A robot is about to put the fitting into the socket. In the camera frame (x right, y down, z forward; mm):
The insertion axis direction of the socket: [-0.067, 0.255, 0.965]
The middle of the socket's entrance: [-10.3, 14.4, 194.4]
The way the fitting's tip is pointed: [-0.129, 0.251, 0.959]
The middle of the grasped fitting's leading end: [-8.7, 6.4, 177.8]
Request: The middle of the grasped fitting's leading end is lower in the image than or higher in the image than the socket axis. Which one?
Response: higher
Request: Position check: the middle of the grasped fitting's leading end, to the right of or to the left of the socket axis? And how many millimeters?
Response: 0 mm
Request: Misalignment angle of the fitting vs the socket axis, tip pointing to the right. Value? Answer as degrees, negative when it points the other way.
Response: -4
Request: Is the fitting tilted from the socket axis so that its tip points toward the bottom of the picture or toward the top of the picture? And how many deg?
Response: 0°
